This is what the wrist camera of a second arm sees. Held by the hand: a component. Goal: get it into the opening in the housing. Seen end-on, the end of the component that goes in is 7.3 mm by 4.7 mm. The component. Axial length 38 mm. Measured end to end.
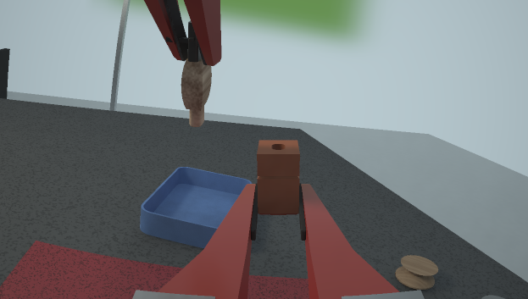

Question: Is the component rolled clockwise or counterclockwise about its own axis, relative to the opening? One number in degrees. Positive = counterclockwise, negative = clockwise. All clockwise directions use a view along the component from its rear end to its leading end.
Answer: -5
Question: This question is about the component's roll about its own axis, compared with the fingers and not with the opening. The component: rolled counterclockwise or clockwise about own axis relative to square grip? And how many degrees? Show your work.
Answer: Across its leading end, its midline runs from (190, 122) to (203, 123)
Square in the fingers, that would run from (192, 120) to (201, 124)
So it's rolled about 29° counterclockwise
Answer: counterclockwise, 29°
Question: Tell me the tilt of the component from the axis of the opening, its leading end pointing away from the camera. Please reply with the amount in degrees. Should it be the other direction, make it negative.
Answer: 14
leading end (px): (196, 122)
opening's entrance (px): (278, 146)
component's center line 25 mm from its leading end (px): (197, 57)
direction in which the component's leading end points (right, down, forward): [-0.08, 0.91, 0.41]
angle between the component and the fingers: 17°
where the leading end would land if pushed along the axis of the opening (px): (198, 146)
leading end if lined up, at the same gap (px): (278, 122)
